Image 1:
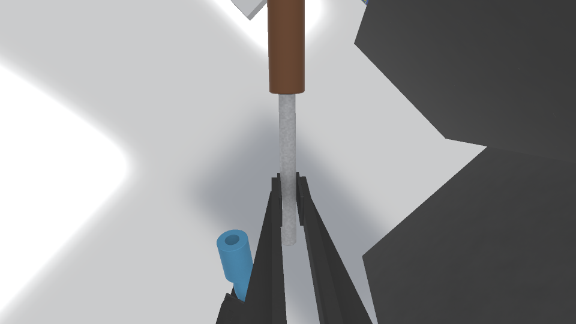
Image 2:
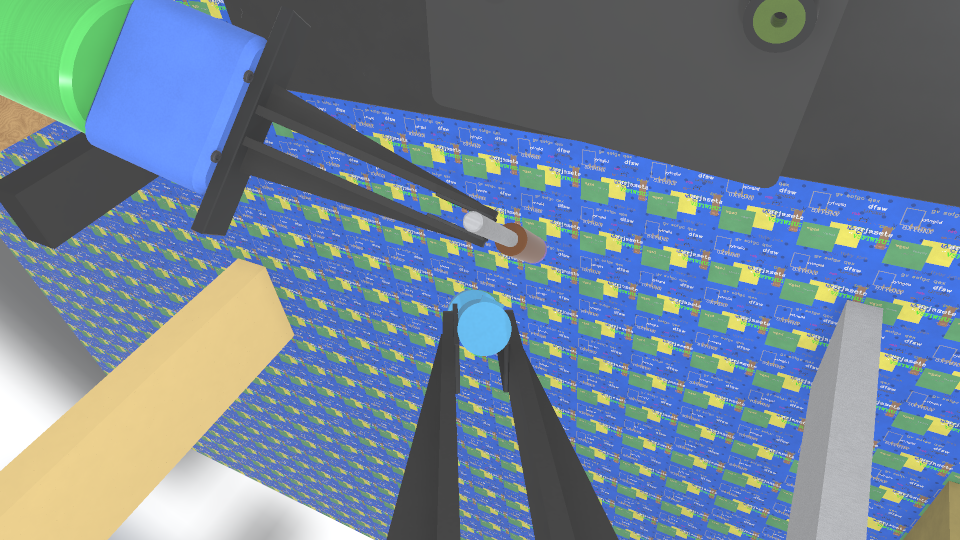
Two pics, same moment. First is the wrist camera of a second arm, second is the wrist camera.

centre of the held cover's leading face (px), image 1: [232, 239]
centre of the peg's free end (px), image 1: [288, 242]
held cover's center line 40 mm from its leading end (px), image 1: [244, 291]
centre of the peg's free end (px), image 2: [472, 221]
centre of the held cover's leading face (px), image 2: [471, 313]
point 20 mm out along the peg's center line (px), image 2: [457, 214]
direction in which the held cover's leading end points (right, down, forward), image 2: [-0.05, 0.02, 1.00]
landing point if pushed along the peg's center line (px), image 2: [474, 312]
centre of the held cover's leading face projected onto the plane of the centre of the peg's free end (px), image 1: [231, 231]
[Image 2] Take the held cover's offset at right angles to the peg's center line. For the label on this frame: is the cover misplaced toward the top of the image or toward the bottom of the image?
Bottom
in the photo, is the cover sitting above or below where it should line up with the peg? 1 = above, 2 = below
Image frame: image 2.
2
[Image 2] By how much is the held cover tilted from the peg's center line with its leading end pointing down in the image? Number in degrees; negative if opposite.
-1
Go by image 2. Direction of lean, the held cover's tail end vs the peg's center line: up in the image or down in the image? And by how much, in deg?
down, 1 deg
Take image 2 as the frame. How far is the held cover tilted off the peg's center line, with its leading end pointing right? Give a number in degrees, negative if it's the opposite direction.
-16
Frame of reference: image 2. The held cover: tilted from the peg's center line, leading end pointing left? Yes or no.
yes
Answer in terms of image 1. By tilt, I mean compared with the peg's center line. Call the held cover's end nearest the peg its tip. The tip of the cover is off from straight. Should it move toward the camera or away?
away
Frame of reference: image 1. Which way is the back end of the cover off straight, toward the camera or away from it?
Away from the camera, by 15°.
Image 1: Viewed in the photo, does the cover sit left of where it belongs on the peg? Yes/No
Yes
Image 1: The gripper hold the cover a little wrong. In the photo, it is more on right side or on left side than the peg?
Left side
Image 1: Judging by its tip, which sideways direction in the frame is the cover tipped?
Left
